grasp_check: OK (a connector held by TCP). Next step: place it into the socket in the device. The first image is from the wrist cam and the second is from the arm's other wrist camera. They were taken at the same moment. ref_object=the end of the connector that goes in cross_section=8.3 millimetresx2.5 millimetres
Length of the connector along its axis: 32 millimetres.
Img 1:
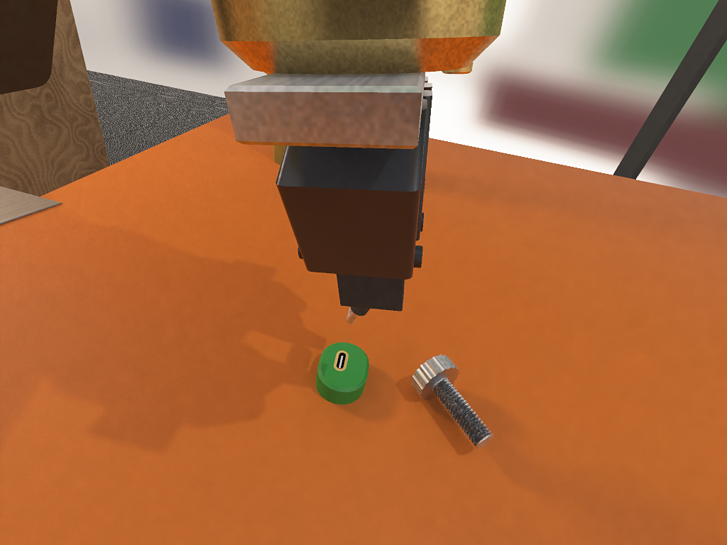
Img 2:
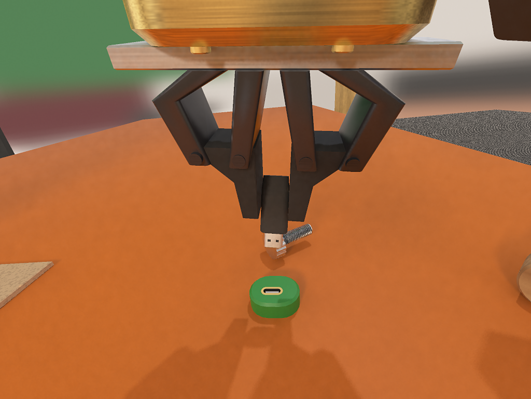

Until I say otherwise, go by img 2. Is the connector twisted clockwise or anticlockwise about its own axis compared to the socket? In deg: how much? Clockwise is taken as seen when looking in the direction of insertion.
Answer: 1° clockwise
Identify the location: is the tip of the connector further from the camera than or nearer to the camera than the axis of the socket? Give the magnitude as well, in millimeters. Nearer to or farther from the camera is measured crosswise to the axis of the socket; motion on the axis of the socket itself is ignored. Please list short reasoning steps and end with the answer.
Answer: Img 2: tip at [273, 247], socket at [271, 290]
Img 1: tip at [350, 315], socket at [341, 360]
Let g be the gap along the axis, d the offset away from img 2's camera, and s the offset to the right in img 2
s ≈ 2.5 mm
In img 2 it looks 18.3 mm out along the axis: 0.7 g + 0.72 d - 0.01 s = 18.3
In img 1 it looks -0.1 mm across the axis (right is positive): 0.99 d + 0.12 s = -0.1
Solving: g = 26.6 mm, d = -0.4 mm
Answer: 0.4 mm nearer
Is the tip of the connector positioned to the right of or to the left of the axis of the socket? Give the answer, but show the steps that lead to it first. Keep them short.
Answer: Tip at [273, 247], socket at [271, 290]
Gap along the axis ≈ 26.8 mm
Pushed straight in, it lands at [277, 290]
Its miss has a component of 5.0 px to the right
Scale that way ≈ 2.0 px/mm
Offset = 5.0 / 2.0 = 2.5 mm
Answer: Right
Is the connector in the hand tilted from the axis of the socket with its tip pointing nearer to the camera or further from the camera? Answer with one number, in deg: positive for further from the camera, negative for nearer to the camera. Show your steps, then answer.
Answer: If it were straight, the connector would be seen about 54° from end-on
It's seen about 70° from end-on
Its rear end leans 70 - 54 = 16° further from the camera, so its tip points nearer to the camera
Answer: -16
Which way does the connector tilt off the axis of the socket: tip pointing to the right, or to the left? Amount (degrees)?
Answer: 7° left
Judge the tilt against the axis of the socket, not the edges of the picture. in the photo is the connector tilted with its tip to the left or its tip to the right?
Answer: left
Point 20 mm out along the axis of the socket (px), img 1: [348, 324]
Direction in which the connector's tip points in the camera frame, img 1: [-0.46, 0.66, 0.59]
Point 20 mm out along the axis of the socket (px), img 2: [268, 258]
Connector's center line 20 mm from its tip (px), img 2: [275, 203]
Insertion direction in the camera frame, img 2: [0.08, 0.90, 0.43]
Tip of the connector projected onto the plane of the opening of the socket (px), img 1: [340, 365]
